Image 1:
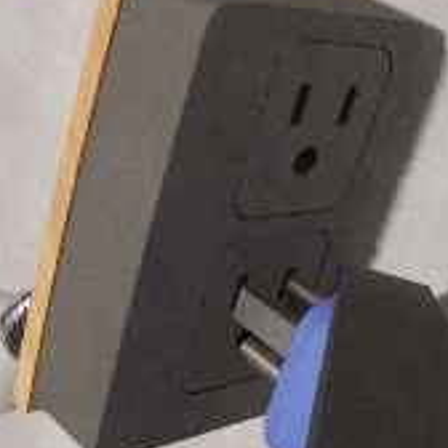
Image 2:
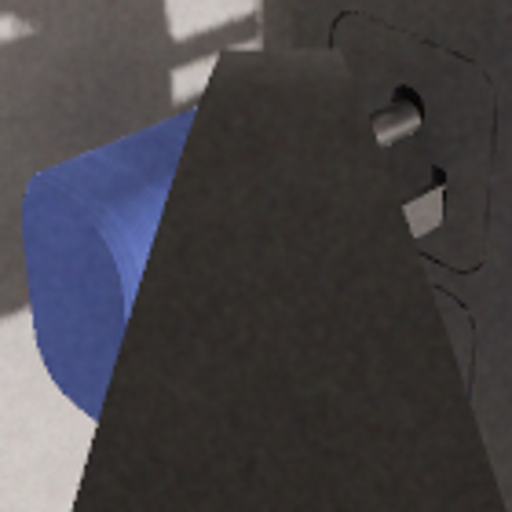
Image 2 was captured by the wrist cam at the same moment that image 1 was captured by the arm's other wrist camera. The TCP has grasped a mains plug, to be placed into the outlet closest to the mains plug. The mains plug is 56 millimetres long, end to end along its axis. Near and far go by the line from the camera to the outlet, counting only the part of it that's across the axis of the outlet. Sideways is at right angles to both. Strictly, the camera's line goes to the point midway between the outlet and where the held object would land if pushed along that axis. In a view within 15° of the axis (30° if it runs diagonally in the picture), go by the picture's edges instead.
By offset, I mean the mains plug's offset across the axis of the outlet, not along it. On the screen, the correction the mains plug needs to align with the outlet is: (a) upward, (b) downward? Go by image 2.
(a) upward

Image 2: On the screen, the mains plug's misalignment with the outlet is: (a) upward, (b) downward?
(b) downward

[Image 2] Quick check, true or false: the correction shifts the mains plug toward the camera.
False
